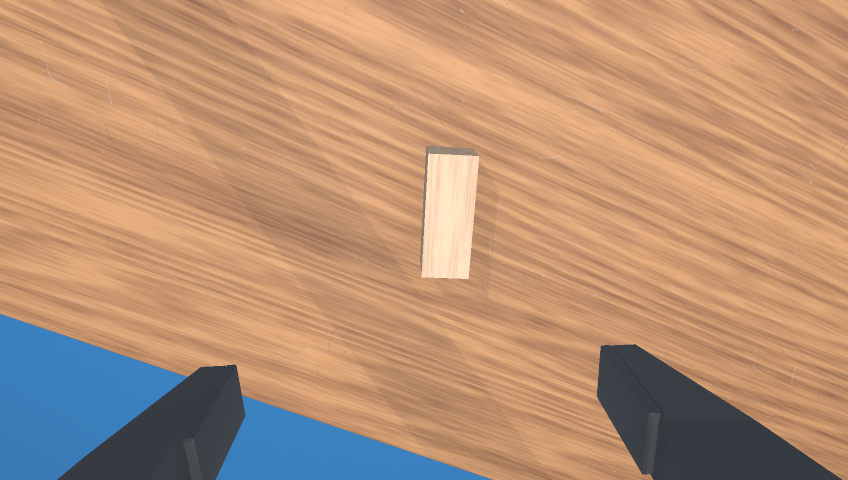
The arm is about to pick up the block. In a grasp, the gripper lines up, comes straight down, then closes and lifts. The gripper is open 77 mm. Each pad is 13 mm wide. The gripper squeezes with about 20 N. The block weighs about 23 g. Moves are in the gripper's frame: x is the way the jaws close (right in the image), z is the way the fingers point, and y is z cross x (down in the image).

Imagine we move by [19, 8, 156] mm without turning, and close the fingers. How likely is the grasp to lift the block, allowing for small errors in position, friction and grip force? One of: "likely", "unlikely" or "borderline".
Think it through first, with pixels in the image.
Open fingertips: [375, 220] and [525, 213]
Their height above the table: 12 mm
Way in: clear.
The fingers overlap it by 14 mm from their tips.
Width at the pads: 24 mm
Once gripped, the pads press on it head-on.
Weight: about 23 g
Center of mass: [447, 211], 3 mm horizontally from the middle of where it's gripped
The pads can hold that.
Answer: likely
